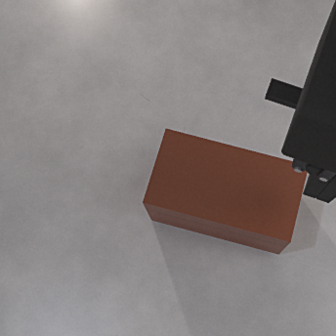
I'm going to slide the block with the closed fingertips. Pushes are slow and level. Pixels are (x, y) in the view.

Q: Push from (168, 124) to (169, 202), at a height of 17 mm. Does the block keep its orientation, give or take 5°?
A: No
